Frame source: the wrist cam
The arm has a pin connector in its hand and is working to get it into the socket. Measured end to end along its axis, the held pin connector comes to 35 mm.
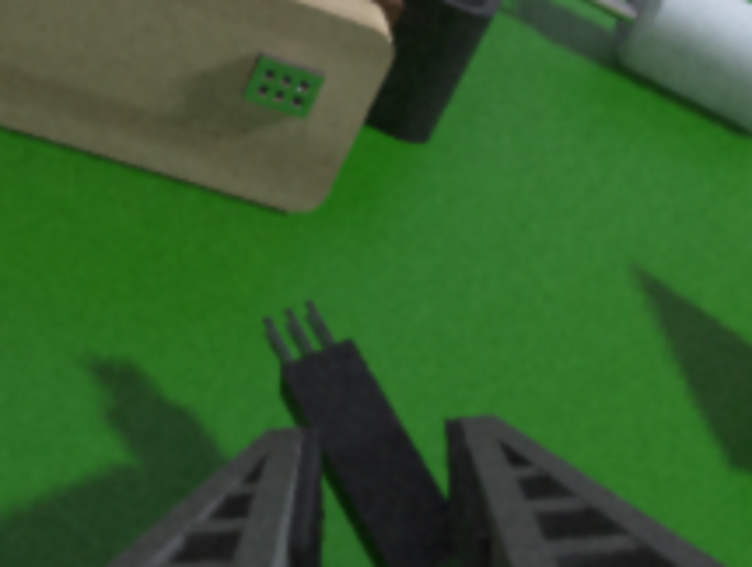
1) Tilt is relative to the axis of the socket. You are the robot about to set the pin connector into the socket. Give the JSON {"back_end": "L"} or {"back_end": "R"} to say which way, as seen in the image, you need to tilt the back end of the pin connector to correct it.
{"back_end": "L"}

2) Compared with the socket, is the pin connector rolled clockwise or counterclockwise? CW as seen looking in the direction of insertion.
counterclockwise

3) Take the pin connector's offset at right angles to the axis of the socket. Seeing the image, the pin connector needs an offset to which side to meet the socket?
The right

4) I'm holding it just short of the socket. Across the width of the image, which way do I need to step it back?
To the right.

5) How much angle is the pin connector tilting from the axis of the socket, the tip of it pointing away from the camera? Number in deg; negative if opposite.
-20

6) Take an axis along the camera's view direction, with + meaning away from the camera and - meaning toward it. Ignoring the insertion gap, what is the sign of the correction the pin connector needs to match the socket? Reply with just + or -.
-

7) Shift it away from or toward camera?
Toward

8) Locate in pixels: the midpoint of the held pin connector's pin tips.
(287, 317)

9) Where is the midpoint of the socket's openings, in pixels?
(283, 88)

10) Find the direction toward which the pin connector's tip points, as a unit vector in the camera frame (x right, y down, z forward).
[-0.46, -0.76, 0.46]

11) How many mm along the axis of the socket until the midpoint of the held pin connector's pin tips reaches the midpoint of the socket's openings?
45 mm

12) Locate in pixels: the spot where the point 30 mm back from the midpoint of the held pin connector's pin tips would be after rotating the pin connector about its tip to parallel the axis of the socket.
(307, 507)

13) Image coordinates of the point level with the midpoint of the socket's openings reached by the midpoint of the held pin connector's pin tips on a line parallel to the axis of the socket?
(268, 123)

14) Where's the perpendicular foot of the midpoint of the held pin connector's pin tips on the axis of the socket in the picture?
(306, 276)

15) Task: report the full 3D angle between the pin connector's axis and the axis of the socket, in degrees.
28 degrees
